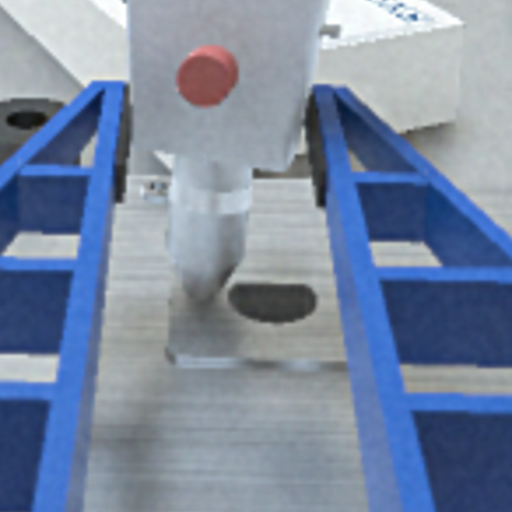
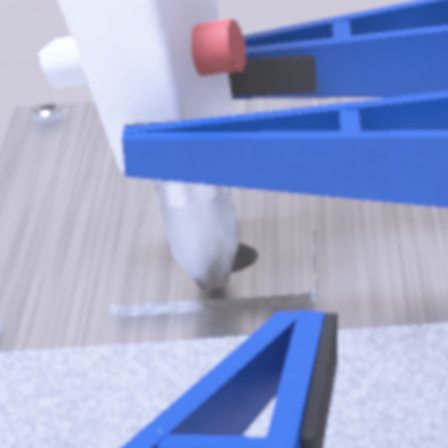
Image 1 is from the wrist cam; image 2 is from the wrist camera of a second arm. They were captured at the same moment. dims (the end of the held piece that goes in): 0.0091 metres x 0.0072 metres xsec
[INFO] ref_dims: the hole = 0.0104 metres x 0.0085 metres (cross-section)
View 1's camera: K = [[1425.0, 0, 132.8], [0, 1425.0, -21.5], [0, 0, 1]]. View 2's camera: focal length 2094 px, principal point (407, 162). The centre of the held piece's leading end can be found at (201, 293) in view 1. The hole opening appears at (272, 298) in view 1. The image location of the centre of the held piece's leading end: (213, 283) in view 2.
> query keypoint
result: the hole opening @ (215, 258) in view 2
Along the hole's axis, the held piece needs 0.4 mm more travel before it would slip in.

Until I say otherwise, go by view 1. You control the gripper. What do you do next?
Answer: Swing the held piece's back end 4° left and 9° to the near side, pivoting on its tip. Turn it 14° counterclockwise, as seen from its back end. Shift the held piece 8.2 mm right. Then guide it straight in.
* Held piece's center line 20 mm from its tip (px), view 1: (216, 128)
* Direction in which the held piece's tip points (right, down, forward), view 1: [-0.08, 0.98, 0.20]
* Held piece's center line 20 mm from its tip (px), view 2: (173, 123)
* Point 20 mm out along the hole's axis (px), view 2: (202, 102)
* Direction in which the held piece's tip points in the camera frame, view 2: [0.20, 0.93, 0.29]
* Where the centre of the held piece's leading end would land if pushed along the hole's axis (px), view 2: (213, 286)
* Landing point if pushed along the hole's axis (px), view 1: (201, 296)

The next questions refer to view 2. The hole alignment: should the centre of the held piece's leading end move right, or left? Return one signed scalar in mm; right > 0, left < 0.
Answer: 0.5
